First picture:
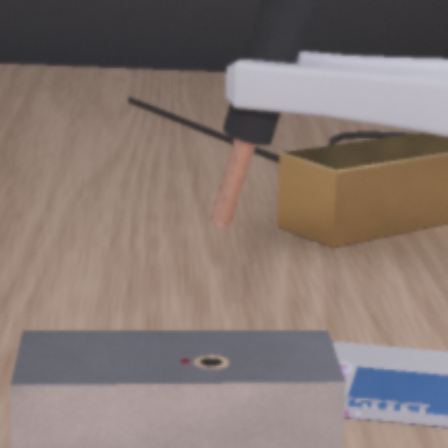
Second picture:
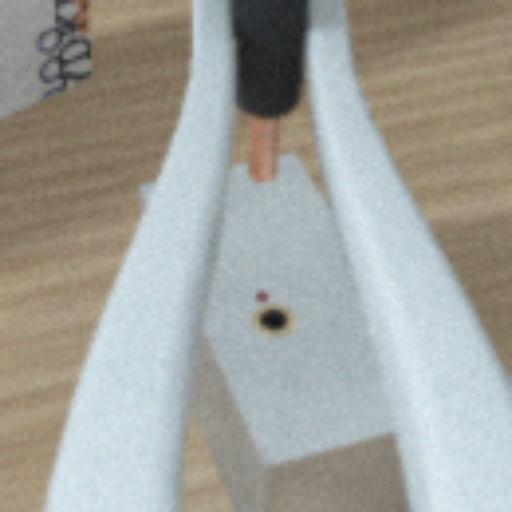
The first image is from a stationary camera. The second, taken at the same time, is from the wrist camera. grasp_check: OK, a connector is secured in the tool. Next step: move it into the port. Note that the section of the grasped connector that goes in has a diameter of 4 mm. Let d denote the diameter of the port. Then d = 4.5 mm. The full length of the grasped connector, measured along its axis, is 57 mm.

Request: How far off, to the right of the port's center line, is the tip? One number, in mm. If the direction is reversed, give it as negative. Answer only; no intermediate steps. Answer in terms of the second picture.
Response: -2.2
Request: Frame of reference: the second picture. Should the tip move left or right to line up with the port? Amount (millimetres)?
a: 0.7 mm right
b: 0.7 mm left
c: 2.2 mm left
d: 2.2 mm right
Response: d
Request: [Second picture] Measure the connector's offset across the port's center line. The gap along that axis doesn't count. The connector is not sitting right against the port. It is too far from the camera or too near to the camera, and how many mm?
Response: Too near to the camera, by 1.9 mm.
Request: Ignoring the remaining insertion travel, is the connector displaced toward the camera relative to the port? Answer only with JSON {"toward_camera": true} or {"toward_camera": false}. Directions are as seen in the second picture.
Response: {"toward_camera": true}
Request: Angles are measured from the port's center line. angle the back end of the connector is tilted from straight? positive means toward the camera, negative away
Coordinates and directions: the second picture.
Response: +15°
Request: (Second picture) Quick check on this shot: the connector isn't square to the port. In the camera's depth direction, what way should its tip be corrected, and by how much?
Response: Toward the camera, 15°
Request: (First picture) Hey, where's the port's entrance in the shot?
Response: (211, 362)
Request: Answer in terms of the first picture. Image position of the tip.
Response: (220, 223)
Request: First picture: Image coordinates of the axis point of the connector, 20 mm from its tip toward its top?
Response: (250, 125)
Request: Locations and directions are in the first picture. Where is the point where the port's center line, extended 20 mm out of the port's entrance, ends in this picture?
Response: (213, 265)
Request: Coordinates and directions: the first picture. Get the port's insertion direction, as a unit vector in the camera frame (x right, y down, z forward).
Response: [-0.07, 0.95, 0.32]
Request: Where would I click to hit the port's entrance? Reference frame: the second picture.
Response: (273, 320)
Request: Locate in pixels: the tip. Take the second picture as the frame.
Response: (262, 174)
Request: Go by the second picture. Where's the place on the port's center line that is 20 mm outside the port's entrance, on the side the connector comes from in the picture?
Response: (276, 217)
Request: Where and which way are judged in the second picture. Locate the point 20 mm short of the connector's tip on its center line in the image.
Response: (266, 81)
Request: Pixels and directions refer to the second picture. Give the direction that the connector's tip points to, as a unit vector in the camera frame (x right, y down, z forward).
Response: [0.00, 0.72, 0.70]
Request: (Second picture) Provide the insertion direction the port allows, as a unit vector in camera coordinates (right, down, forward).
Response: [0.00, 0.87, 0.49]
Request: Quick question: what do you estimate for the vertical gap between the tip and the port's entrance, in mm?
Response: 29.2
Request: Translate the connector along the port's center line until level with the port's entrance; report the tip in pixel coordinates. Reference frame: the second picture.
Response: (259, 328)
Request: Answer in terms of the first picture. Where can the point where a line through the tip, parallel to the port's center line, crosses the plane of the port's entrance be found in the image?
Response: (216, 367)
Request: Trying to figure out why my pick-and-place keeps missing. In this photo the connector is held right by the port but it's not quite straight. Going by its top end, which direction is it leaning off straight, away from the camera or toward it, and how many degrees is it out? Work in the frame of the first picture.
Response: Toward the camera, 4°
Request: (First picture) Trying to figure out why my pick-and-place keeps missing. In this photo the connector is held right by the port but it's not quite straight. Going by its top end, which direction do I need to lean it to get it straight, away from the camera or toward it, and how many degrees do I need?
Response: Away from the camera, 4°
